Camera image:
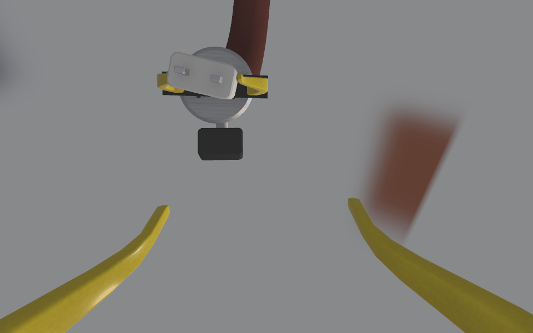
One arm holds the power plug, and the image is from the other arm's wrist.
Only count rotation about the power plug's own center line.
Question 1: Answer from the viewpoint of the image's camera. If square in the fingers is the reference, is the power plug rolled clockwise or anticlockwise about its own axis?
Clockwise
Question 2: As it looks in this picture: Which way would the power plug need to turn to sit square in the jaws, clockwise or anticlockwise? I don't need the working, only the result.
Anticlockwise
